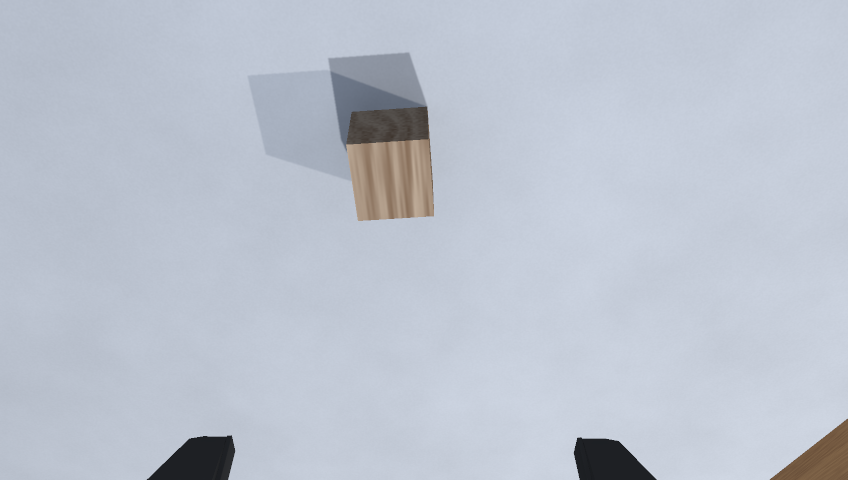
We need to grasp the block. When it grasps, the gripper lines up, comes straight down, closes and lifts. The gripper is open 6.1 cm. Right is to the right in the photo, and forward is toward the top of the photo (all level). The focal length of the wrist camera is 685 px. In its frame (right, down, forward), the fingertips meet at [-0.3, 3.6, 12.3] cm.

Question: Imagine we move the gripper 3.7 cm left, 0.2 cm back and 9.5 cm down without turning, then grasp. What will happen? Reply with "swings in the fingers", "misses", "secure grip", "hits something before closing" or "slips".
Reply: hits something before closing

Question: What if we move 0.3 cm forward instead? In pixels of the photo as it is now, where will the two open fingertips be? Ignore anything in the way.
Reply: [231, 432] and [577, 434]
